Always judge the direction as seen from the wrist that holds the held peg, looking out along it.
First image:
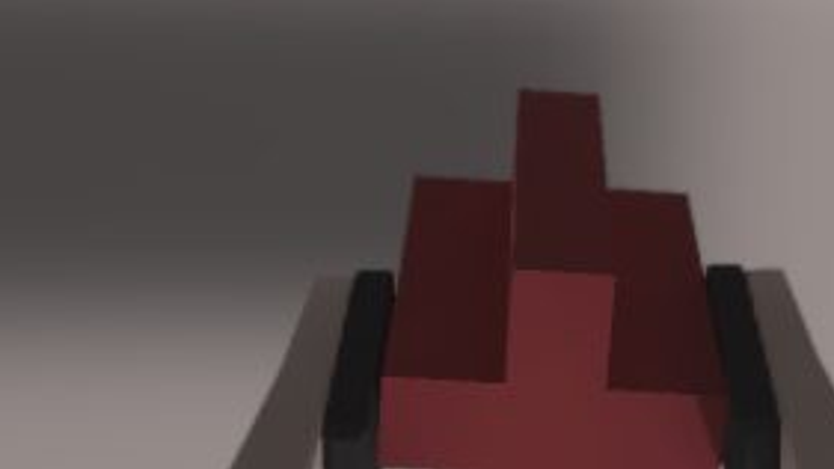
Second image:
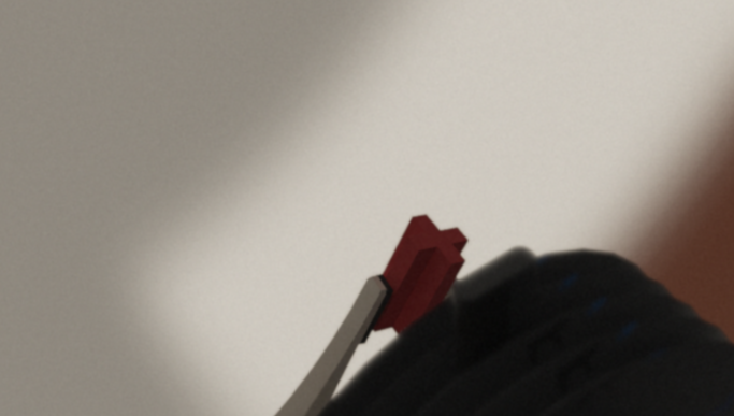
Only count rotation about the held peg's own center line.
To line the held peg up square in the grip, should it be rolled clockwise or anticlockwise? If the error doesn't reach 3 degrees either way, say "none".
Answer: Anticlockwise
